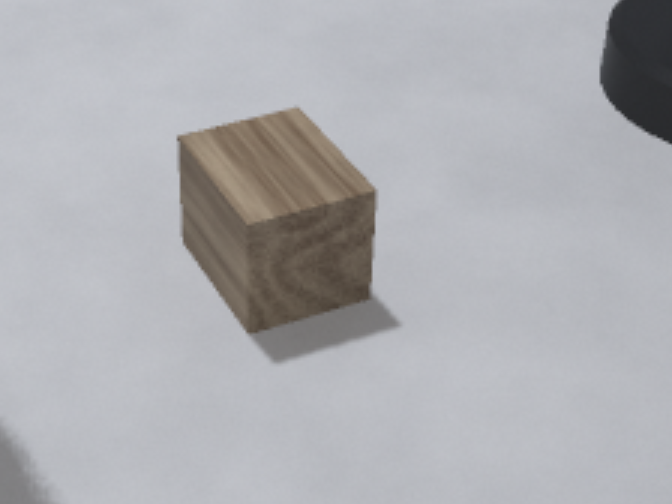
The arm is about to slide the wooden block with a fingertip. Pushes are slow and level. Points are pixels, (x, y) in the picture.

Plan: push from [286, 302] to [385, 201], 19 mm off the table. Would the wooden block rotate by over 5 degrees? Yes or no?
Yes
